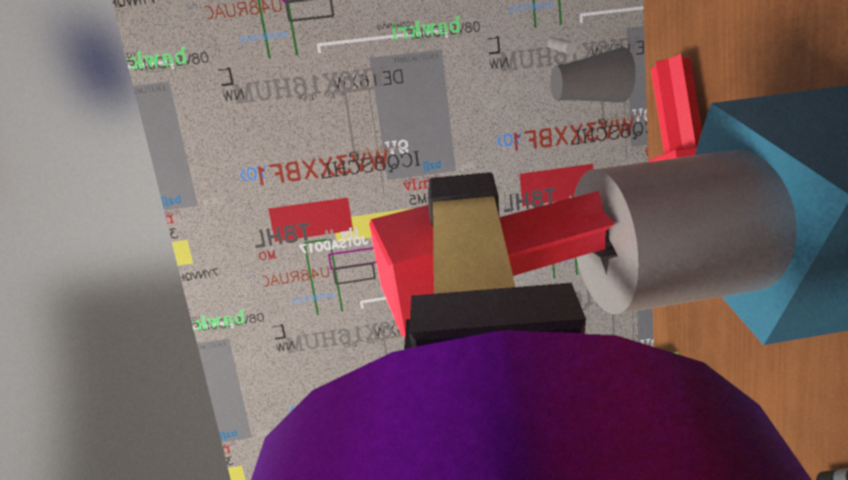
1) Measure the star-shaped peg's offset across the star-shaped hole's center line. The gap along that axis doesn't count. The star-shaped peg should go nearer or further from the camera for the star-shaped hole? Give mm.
Further, 5 mm.

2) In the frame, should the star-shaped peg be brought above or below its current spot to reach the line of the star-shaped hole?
Below

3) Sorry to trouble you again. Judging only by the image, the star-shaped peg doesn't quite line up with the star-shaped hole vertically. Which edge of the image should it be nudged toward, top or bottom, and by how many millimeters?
Bottom, 9 mm

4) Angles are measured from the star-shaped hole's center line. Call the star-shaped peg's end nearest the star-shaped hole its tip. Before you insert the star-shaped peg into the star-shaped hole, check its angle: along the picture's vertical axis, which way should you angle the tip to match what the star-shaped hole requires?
Down

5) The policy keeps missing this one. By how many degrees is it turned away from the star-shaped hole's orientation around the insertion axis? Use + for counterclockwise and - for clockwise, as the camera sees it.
7.2°

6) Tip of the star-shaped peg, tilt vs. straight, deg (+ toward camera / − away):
-8.0°

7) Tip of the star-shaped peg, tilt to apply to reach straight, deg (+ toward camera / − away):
8.0°
